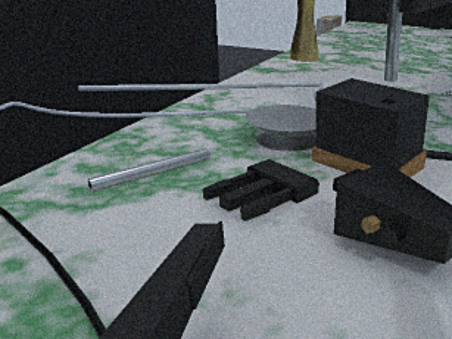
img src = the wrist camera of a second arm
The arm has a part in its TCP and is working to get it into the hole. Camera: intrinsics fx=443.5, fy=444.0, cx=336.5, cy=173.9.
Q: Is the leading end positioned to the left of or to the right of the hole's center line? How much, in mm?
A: 0.4 mm right
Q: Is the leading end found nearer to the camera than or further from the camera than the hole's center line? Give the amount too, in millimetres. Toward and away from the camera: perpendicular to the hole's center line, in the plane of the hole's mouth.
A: Hard to tell from this view: probably between 4.0 mm nearer and 7.0 mm further. I'd look again from closer, or from another side.
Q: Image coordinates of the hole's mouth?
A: [388, 101]
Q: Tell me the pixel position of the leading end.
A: [390, 79]
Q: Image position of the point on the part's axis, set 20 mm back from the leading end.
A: [393, 39]
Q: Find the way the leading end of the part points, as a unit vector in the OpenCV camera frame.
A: [-0.01, 0.88, 0.47]
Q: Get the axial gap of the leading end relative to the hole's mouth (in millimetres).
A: 11.4
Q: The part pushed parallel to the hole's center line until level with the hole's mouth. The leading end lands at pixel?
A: [388, 101]
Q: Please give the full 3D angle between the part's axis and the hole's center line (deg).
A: 0
